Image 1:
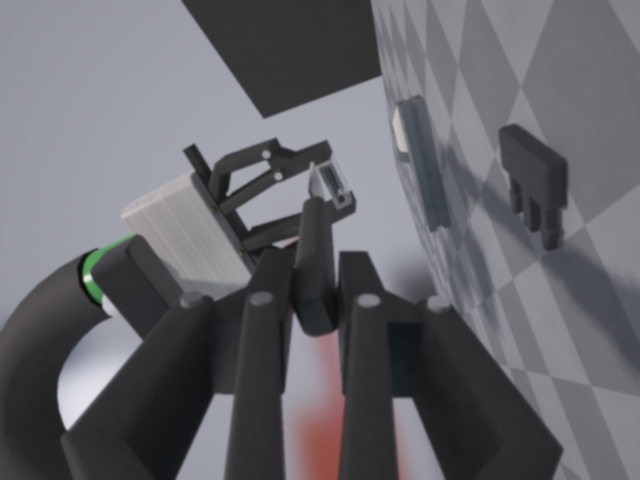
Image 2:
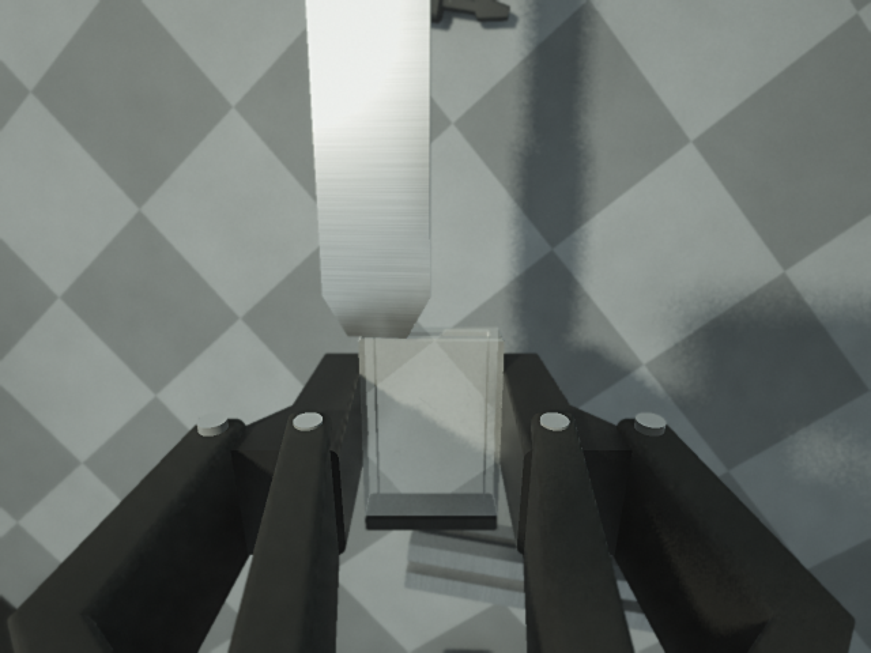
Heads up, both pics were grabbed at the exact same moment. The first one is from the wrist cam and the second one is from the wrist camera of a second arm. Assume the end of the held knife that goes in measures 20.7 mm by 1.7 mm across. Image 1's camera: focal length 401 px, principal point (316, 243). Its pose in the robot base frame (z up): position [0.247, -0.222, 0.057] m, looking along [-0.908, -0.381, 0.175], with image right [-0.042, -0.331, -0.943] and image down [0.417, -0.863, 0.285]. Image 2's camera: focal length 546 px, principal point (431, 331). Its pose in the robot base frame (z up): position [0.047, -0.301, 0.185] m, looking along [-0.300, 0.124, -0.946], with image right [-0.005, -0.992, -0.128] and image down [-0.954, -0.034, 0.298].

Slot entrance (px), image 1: (334, 186)
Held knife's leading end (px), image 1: (318, 175)
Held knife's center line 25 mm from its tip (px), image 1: (317, 187)
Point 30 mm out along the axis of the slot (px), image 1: (336, 201)
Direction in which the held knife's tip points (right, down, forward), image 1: [0.01, -0.41, 0.91]
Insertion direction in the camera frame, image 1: [0.01, -0.41, 0.91]
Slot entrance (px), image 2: (431, 332)
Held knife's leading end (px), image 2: (377, 336)
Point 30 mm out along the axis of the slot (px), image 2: (431, 180)
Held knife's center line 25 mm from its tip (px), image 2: (373, 204)
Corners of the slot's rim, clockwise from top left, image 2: (375, 329), (487, 329), (489, 335), (373, 335)
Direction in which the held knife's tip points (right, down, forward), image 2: [0.00, 0.96, 0.26]
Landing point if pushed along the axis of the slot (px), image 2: (377, 341)
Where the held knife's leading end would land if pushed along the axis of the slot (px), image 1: (318, 175)
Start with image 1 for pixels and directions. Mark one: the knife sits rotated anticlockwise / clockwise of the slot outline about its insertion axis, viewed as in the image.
clockwise
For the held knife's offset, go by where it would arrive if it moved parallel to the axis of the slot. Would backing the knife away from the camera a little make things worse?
No
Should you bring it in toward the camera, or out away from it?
Out away from it
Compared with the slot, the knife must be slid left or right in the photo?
Right
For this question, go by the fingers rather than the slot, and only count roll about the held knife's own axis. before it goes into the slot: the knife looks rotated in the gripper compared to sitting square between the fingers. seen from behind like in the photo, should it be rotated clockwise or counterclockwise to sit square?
clockwise
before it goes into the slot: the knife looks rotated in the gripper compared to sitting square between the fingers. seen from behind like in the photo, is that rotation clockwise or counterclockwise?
counterclockwise
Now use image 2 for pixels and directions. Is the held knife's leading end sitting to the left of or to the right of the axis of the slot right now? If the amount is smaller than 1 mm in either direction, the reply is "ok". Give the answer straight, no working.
Left
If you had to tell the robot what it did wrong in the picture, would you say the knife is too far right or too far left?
I'd say it's too far left.
